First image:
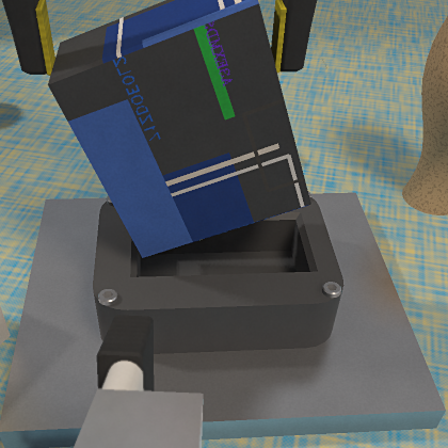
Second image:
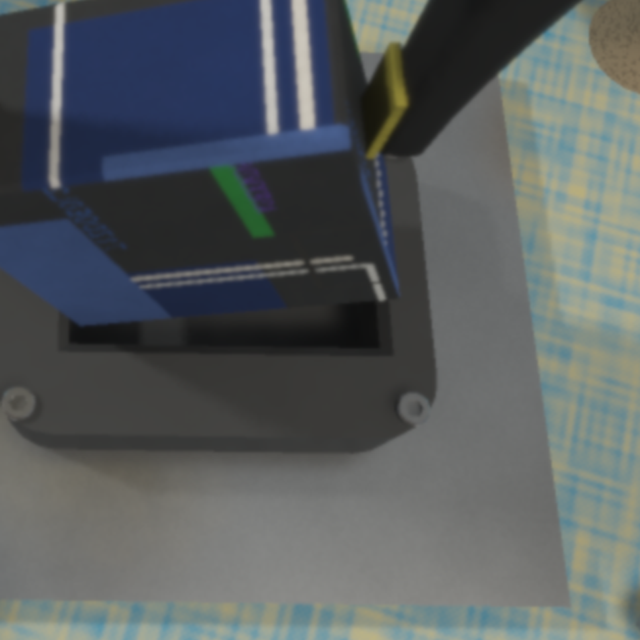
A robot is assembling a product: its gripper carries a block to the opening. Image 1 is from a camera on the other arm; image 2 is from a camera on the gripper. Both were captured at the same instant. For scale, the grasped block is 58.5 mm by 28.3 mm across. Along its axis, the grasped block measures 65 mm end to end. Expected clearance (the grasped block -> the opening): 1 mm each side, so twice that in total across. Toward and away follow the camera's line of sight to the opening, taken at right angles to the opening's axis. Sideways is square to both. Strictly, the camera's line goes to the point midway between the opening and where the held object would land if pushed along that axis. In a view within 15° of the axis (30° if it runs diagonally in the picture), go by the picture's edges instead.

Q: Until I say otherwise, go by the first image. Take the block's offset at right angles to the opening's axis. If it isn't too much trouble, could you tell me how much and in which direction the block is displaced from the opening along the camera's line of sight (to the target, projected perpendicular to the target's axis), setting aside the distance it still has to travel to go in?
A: 1.2 mm away from the camera

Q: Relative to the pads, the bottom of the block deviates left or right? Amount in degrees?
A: right, 20 deg

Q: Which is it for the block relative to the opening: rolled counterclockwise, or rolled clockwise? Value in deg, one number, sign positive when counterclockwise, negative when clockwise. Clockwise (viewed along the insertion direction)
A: 0

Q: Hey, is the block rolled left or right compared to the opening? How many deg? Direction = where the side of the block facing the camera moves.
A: 0 deg

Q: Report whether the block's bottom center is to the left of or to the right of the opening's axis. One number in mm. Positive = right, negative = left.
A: -0.2

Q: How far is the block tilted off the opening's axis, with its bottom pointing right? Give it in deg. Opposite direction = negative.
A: 20

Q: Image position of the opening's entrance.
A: [221, 242]

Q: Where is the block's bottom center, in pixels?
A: [221, 209]

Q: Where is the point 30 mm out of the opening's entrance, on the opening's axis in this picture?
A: [224, 170]

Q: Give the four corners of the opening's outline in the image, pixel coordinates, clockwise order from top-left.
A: [137, 219], [296, 215], [311, 267], [136, 273]

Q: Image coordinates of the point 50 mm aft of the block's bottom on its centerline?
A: [168, 73]

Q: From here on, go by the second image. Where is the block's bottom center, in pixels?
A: [230, 240]

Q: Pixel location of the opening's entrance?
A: [223, 268]

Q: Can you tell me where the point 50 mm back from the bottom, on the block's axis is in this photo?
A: [150, 126]

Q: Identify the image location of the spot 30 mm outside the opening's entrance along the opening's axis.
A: [242, 217]

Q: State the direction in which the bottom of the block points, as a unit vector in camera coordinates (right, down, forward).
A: [0.33, 0.37, 0.87]

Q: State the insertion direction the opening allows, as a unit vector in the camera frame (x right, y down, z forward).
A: [-0.01, 0.36, 0.93]

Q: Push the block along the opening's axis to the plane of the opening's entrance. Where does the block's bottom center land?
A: [222, 262]

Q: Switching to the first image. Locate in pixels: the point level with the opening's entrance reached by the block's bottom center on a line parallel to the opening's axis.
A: [220, 240]
